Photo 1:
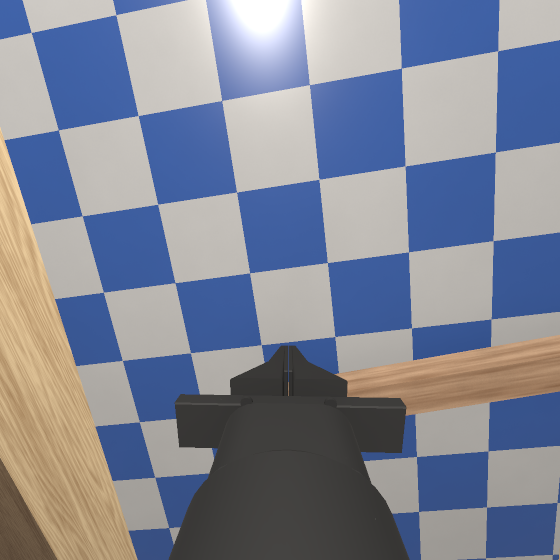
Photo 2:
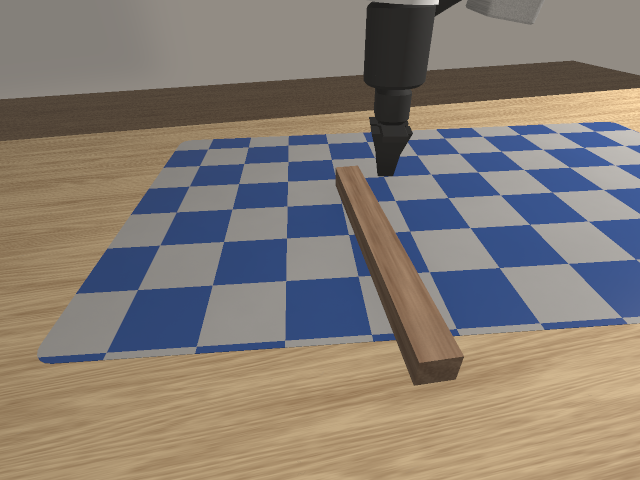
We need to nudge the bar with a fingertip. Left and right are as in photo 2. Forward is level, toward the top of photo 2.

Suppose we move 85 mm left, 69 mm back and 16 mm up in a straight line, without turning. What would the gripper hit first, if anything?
The bar
